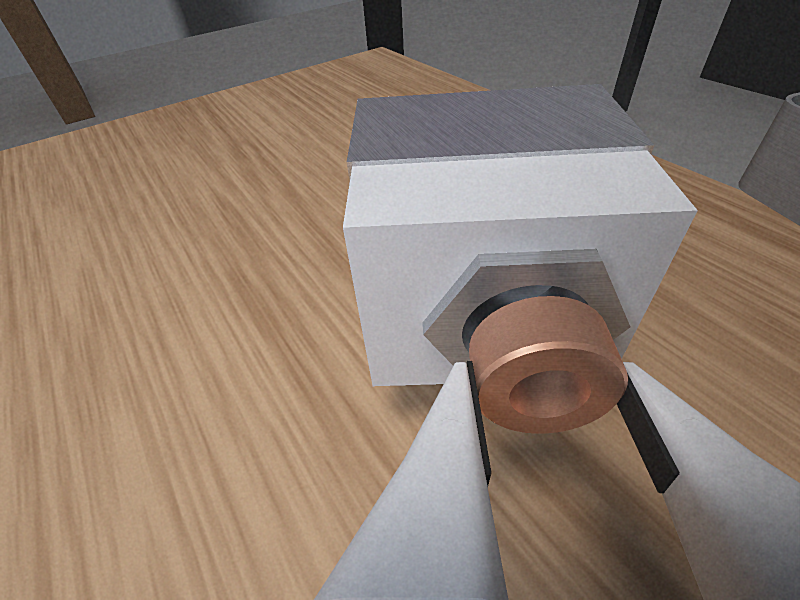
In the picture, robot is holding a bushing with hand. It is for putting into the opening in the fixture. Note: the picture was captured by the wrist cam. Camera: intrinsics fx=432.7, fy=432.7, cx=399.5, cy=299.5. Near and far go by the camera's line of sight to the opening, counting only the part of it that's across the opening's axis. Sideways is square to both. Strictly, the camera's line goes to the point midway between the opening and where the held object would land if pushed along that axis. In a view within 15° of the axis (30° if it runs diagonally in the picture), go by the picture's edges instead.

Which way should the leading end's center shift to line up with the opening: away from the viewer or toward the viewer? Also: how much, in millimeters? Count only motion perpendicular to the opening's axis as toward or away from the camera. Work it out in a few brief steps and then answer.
Leading end at (536, 346), opening at (525, 331)
Gap along the axis ≈ 11.0 mm
Pushed straight in, it lands at (527, 314)
Its miss has a component of 15.8 px toward the viewer
Scale that way ≈ 2.31 px/mm
Offset = 15.8 / 2.31 = 6.8 mm
Answer: Away, 6.8 mm

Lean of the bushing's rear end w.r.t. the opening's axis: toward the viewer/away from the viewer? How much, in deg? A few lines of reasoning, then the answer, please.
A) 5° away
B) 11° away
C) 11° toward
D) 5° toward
Leading end at (536, 346)
10 mm back along its center line: (544, 378)
If it were straight, that would be at (546, 380)
The difference has a component of 1.9 px toward the viewer
At about 2.32 px/mm, that's 1.9 / 2.32 = 0.8 mm
Its rear end leans asin(0.8 / 10) = 5° that way, so its leading end points away from the viewer
Answer: D
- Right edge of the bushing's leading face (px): (607, 331)
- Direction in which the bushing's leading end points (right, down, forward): [0.04, -0.66, 0.75]
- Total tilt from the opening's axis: 5°
